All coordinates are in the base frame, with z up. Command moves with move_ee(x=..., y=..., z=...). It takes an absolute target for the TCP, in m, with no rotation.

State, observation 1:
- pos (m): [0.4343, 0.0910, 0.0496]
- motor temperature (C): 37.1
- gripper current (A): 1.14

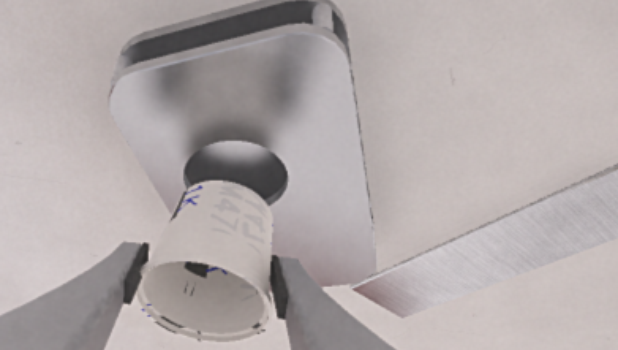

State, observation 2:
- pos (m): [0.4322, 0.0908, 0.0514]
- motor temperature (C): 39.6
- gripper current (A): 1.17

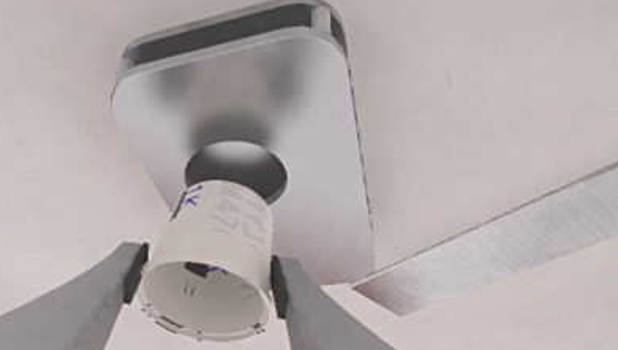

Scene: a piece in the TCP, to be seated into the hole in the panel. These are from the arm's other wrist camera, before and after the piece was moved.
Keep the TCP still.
move_ee(x=0.4322, y=0.0908, z=0.0514)
